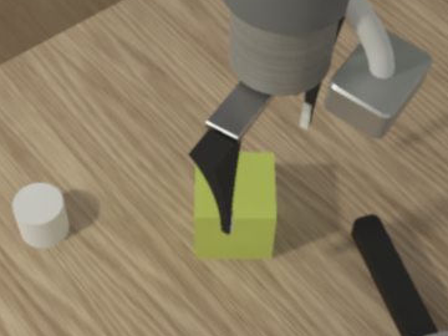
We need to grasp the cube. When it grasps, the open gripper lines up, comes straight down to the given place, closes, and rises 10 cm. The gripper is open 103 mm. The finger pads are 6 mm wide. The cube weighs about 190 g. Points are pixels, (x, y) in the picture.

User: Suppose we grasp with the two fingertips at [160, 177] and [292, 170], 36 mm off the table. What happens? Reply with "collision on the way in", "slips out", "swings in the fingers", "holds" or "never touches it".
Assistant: holds
